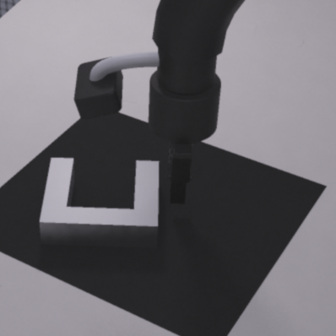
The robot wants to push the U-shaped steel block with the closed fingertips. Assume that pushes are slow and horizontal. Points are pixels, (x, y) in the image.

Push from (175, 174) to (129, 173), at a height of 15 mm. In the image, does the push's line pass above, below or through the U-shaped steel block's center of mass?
Above it

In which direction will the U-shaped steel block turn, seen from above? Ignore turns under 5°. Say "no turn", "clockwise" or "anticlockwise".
anticlockwise
